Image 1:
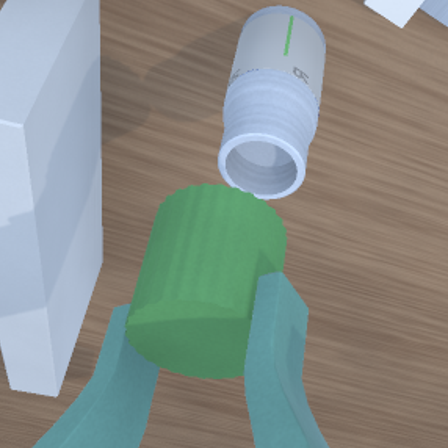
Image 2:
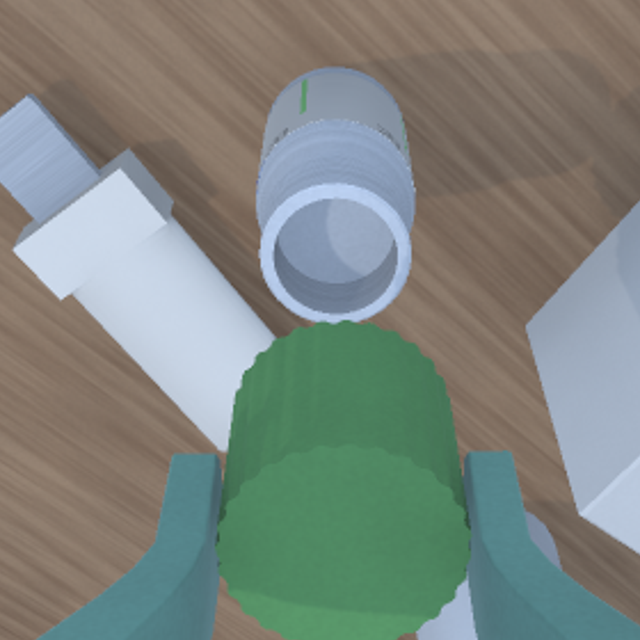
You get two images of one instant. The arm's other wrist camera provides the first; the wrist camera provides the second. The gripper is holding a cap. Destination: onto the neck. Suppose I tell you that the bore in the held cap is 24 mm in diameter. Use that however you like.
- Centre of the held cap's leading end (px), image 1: (222, 231)
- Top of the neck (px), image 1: (261, 169)
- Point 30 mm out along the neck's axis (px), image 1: (245, 260)
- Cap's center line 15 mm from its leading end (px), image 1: (210, 286)
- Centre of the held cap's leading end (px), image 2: (342, 418)
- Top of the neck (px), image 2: (335, 257)
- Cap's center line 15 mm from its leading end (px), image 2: (343, 482)
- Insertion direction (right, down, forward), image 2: [-0.03, -0.57, 0.82]
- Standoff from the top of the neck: 29 mm
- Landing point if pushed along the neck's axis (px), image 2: (341, 317)
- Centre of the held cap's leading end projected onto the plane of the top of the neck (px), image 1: (240, 141)
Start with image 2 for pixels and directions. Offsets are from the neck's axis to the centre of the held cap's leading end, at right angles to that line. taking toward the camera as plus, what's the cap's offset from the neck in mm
-10 mm
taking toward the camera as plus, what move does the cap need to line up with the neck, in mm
+10 mm
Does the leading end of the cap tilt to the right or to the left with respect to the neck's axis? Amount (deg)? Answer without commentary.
0.1 deg left
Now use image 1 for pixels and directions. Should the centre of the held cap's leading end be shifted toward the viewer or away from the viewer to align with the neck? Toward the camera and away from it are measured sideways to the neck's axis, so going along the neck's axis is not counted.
Away
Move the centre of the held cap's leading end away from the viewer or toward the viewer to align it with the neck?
Away
